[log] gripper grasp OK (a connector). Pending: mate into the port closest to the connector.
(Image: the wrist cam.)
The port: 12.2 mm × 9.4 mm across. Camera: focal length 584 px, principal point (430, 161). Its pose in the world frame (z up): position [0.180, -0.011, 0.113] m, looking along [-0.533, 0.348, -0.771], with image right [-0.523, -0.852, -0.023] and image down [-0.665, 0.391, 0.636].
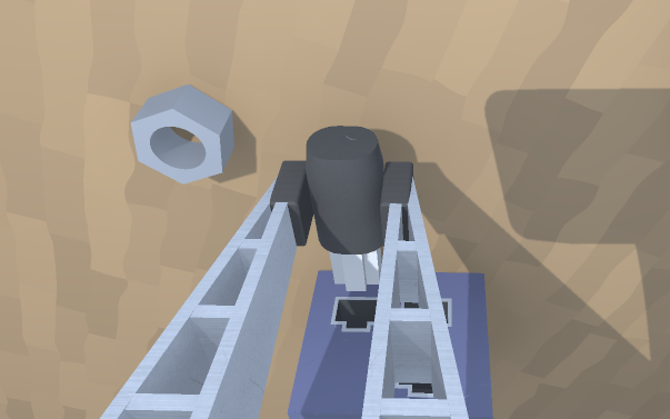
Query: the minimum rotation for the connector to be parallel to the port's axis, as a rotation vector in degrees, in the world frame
[0, 0, 0]
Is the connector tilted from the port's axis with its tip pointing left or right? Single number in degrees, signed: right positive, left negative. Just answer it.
0
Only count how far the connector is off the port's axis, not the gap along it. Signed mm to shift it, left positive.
1 mm
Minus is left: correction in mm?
-1 mm
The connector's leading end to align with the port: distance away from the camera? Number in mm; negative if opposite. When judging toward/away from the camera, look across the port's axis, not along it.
0
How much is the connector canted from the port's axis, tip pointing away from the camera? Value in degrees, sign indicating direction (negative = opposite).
0
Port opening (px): (358, 310)
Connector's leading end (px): (358, 274)
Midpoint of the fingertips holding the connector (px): (350, 182)
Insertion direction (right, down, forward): [0.00, 0.77, 0.64]
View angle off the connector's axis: 40 degrees
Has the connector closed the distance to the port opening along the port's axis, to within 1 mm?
No
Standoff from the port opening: 16 mm
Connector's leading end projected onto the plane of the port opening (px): (363, 310)
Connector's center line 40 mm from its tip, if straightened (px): (344, 155)
